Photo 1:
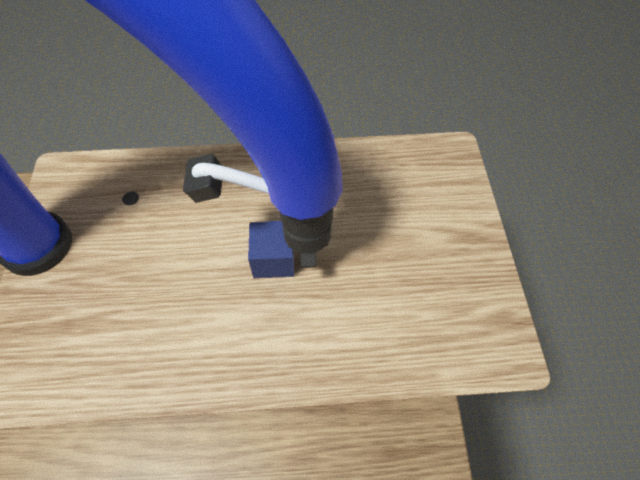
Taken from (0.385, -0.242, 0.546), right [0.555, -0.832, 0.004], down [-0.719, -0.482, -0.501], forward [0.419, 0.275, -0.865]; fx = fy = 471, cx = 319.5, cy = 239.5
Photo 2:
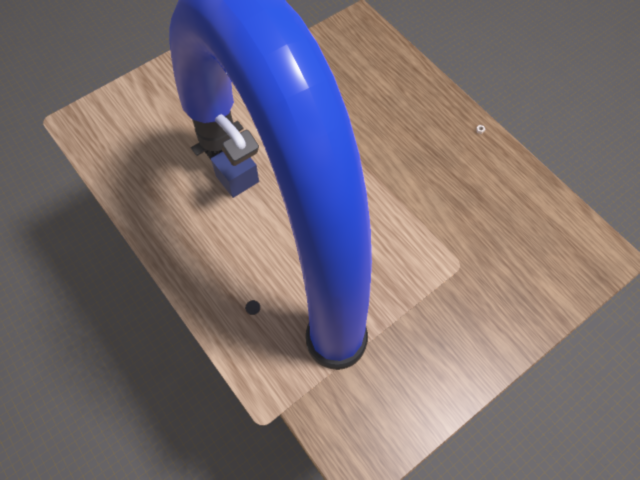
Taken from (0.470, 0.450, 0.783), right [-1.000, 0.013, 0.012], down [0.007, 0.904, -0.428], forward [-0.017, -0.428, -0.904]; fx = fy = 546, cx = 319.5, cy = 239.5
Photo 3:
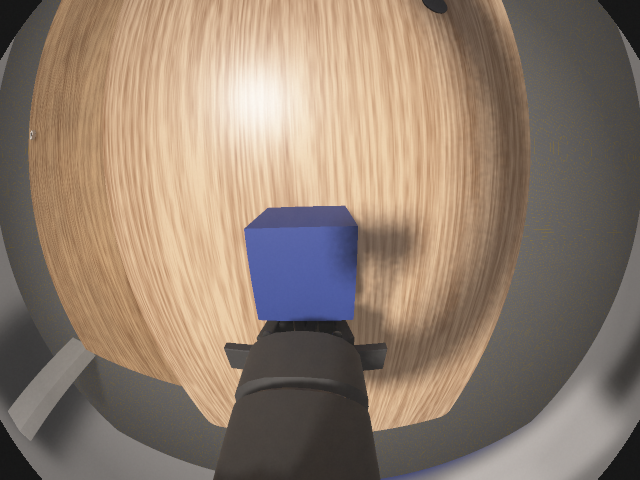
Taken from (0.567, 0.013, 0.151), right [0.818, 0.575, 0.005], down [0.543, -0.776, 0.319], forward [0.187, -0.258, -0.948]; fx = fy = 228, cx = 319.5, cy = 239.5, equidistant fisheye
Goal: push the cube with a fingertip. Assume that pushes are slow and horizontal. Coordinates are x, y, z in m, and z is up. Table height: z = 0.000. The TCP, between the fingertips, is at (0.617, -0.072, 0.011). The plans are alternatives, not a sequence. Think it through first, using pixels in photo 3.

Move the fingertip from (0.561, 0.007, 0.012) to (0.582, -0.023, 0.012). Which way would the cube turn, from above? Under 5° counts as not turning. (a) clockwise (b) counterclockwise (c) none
Center of mass: (305, 258)
Path: (303, 169) to (305, 227)
The line of the push goes through the center of mass.
That leaves almost no lever to turn it.
Answer: c

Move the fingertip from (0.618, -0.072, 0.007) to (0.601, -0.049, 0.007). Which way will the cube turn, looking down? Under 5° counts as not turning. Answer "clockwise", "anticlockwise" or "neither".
Center of mass: (305, 258)
Path: (308, 303) to (307, 270)
Looking along the push, its line passes 0.001 m left of the center of mass.
That leaves almost no lever to turn it.
Answer: neither

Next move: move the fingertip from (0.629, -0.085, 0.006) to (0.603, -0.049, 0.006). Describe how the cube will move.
Center of mass: (305, 258)
Path: (311, 320) to (308, 271)
Looking along the push, its line passes 0.001 m right of the center of mass.
That leaves almost no lever to turn it.
Answer: It slides along with almost no turn.

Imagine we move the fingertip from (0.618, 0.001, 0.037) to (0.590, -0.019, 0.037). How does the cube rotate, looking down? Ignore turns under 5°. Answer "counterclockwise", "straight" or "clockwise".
Center of mass: (305, 258)
Path: (382, 241) to (318, 242)
Looking along the push, its line passes 0.013 m right of the center of mass.
Pushing on the right turns it counterclockwise.
Answer: counterclockwise
